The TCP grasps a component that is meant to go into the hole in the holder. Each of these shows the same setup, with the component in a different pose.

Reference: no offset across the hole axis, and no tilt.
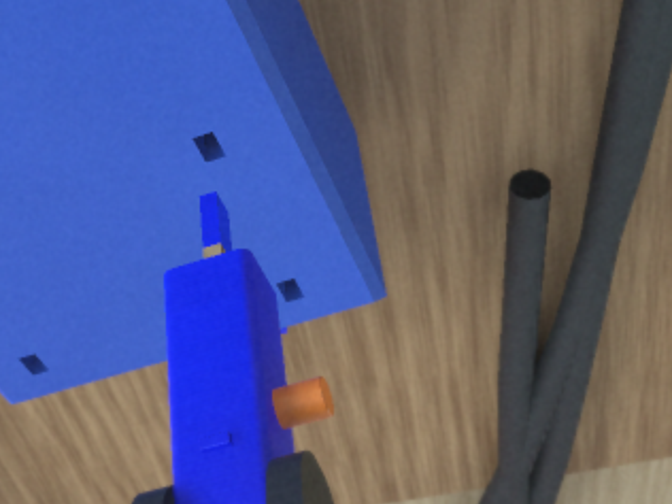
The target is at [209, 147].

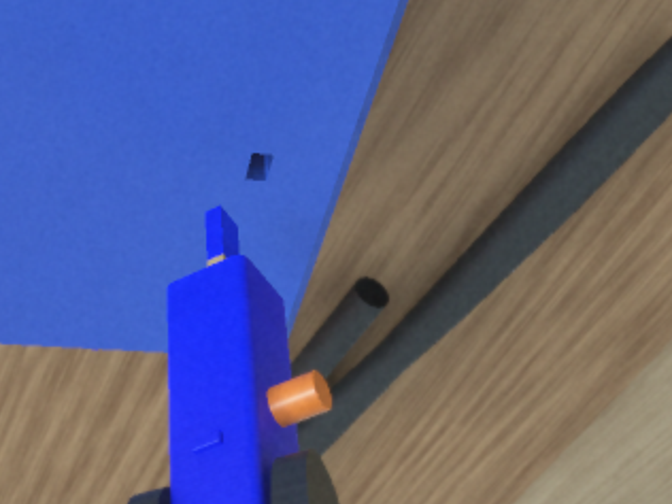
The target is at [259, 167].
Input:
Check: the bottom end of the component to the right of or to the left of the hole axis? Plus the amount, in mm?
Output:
Left, 4.6 mm

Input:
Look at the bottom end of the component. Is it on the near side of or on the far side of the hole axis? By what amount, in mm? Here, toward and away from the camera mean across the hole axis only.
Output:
Far side, 1.0 mm

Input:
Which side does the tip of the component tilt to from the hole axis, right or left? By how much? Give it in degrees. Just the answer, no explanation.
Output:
Right, 1°

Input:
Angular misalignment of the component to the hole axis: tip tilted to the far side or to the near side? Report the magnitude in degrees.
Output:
Far side, 4°
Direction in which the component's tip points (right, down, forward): [-0.05, -0.70, 0.71]

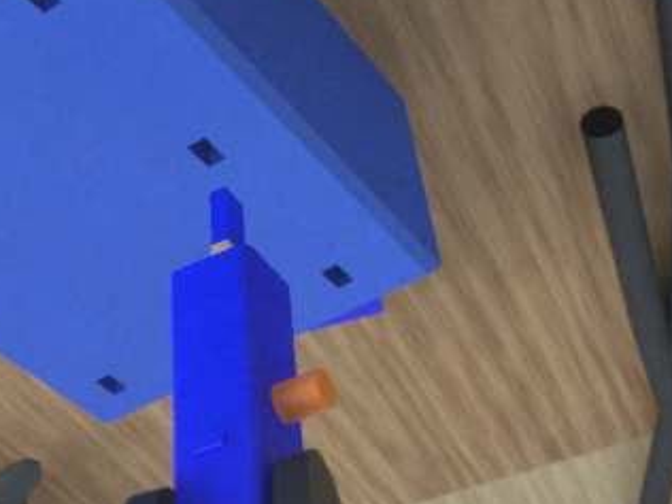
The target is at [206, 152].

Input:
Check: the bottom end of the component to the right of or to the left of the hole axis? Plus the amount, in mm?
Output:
Right, 1.7 mm

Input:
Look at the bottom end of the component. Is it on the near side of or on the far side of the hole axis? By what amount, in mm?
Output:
Near side, 1.0 mm

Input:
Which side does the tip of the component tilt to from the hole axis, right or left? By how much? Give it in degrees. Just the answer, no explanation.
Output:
Right, 2°

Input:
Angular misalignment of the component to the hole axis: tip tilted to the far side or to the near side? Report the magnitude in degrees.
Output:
Near side, 1°
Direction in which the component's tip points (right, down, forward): [-0.04, -0.76, 0.65]

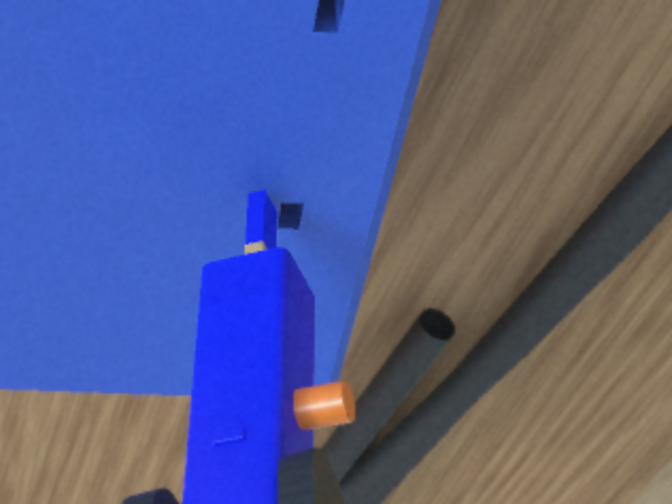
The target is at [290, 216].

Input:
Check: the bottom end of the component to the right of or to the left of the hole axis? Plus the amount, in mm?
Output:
Left, 2.8 mm

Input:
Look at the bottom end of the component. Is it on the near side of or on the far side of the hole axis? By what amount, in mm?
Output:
Near side, 3.5 mm

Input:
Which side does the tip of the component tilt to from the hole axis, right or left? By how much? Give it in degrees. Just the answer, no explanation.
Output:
Right, 4°

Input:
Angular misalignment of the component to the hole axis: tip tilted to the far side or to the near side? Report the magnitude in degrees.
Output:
Far side, 1°
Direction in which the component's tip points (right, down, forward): [0.05, -0.74, 0.67]

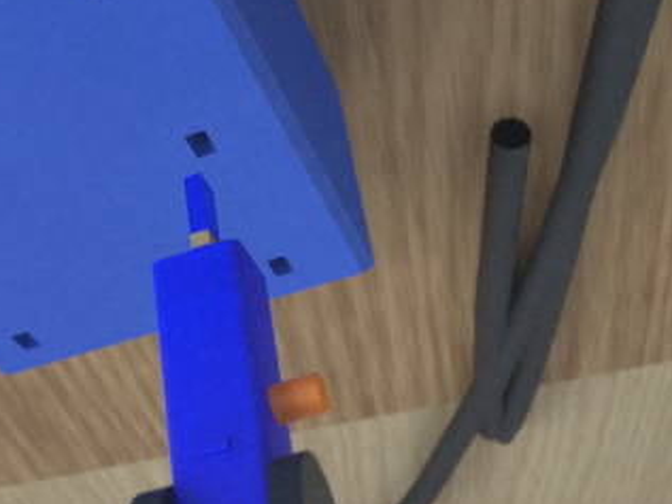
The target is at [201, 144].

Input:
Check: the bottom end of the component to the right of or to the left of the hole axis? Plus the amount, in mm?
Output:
Left, 0.8 mm

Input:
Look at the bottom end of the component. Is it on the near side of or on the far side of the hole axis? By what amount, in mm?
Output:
Near side, 3.5 mm

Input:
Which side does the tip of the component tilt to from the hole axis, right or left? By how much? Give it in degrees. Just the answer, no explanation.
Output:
0°

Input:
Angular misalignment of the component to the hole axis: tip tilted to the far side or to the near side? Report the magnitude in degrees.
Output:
Far side, 1°
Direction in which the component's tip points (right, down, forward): [-0.12, -0.80, 0.58]

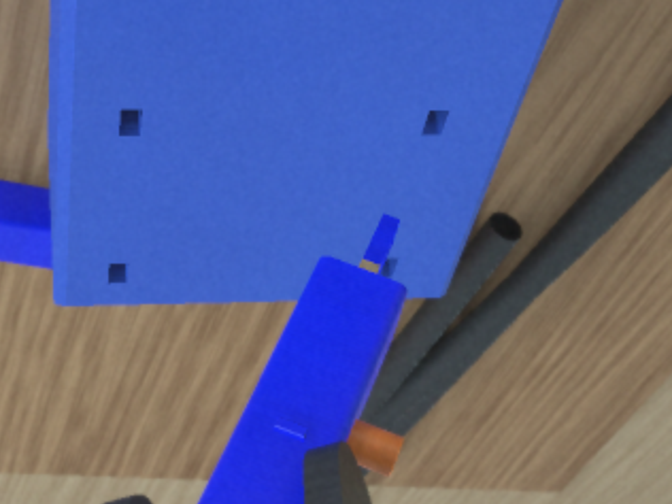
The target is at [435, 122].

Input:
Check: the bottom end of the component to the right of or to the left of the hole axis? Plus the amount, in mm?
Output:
Left, 7.8 mm

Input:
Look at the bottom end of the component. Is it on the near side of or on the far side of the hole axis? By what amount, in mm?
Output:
Near side, 6.2 mm

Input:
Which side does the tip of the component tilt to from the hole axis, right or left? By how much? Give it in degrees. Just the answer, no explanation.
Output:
Right, 25°

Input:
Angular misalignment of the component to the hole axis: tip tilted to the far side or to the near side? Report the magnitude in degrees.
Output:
Far side, 15°
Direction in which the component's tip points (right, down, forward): [0.37, -0.64, 0.67]

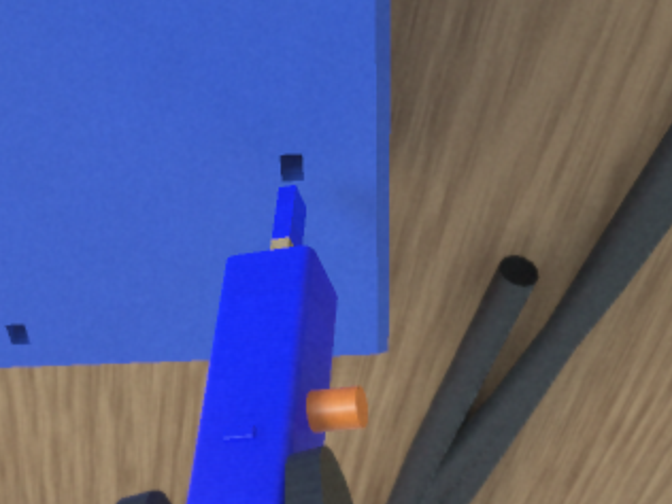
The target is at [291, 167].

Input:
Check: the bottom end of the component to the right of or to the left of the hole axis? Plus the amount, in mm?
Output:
Right, 0.1 mm

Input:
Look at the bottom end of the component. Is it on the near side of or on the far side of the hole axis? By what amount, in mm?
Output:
Far side, 0.2 mm

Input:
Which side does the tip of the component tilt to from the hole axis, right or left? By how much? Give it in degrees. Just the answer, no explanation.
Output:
Right, 6°

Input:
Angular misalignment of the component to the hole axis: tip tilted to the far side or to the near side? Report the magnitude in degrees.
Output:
0°
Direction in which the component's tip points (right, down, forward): [0.12, -0.75, 0.65]

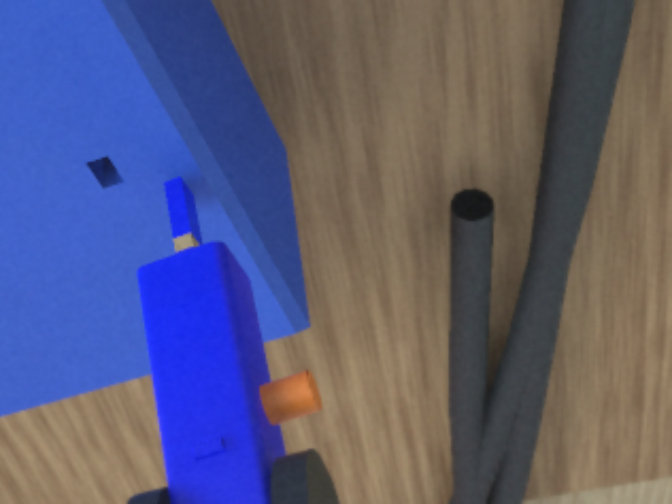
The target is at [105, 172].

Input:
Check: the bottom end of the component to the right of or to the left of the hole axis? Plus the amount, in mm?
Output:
Right, 7.4 mm

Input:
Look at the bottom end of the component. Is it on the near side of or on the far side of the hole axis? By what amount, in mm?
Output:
Far side, 2.2 mm

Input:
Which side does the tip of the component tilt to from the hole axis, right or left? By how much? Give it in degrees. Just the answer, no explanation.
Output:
Left, 5°

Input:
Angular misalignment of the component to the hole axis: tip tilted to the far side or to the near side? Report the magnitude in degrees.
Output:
Near side, 5°
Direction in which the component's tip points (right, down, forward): [-0.16, -0.80, 0.58]
